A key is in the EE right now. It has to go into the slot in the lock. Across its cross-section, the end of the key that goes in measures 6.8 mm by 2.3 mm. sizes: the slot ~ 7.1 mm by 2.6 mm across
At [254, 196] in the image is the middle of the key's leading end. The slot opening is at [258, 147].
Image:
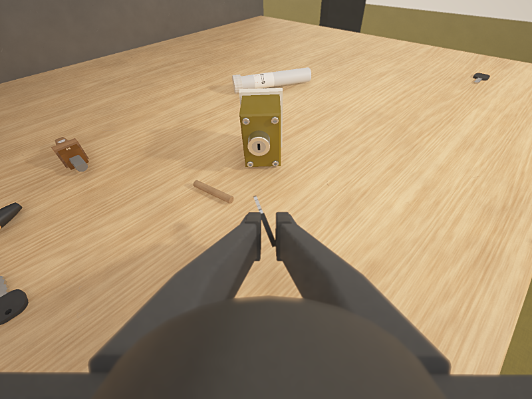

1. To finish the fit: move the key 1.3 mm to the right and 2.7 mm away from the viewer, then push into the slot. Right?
No. Tilt the key's rear end 18° to the left, pivoting on its tip. Twist it 11° clockwise, as seen from its rear end. Then make that move, and slide it straight in.

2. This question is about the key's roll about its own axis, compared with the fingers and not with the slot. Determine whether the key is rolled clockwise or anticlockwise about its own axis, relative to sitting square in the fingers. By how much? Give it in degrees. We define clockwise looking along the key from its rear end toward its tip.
Unclear from this view: probably between 4° clockwise and 33° anticlockwise. I'd look again from closer, or from another side.

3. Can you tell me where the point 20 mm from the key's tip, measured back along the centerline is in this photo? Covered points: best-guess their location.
[263, 217]

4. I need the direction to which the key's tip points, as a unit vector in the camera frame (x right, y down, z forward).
[-0.30, -0.69, 0.65]

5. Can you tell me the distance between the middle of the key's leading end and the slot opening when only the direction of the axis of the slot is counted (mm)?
66.8 mm

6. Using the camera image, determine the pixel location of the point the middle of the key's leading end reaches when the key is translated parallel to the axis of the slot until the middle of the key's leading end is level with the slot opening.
[257, 144]

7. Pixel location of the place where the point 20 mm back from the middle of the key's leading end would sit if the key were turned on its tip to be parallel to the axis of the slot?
[253, 217]
